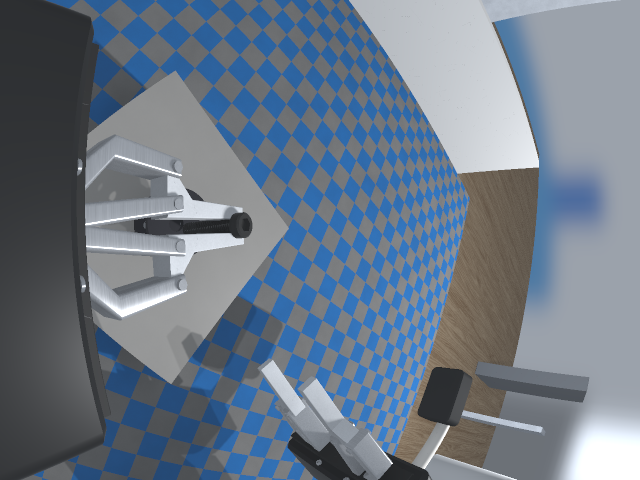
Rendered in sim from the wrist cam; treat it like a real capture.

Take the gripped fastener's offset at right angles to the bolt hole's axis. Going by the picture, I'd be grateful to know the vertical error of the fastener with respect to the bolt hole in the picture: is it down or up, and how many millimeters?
Down, 3.9 mm
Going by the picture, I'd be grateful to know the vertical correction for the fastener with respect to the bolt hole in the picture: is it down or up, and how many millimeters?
Up, 3.9 mm
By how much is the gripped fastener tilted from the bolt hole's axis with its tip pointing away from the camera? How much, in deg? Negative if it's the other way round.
-19
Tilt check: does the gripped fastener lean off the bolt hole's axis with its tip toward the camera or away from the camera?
toward
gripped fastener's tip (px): [187, 229]
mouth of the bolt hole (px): [176, 223]
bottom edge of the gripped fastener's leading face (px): [188, 236]
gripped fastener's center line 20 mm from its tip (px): [213, 227]
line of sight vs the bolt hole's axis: 23°
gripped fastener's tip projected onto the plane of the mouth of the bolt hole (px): [177, 230]
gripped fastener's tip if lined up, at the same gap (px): [186, 222]
